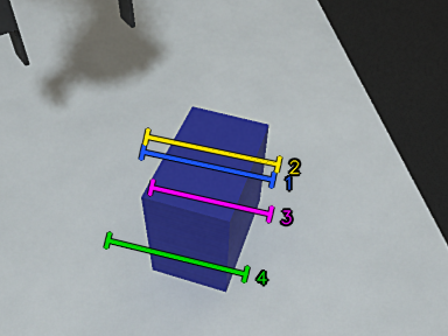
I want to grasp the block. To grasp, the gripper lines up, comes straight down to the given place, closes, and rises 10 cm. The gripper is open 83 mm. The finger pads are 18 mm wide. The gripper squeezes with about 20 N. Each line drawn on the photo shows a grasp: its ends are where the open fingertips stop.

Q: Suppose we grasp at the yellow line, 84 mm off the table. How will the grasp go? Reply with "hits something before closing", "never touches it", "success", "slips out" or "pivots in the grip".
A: never touches it
